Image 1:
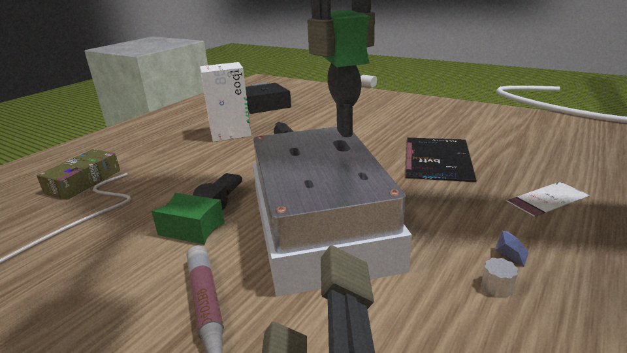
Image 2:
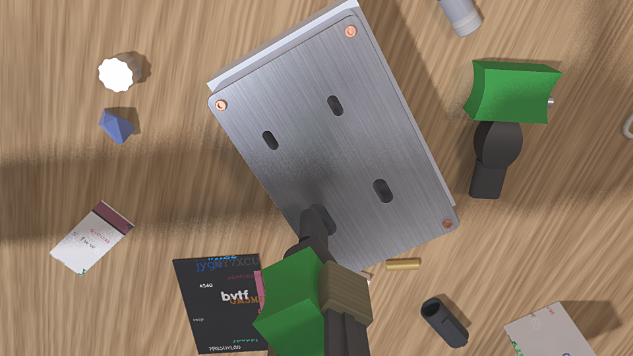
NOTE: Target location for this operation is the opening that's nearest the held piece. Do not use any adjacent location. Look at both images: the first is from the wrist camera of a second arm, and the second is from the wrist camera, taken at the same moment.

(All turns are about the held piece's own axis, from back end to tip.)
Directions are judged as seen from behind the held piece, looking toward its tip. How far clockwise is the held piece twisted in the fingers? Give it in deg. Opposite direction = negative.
28
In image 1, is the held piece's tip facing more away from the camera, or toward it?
away
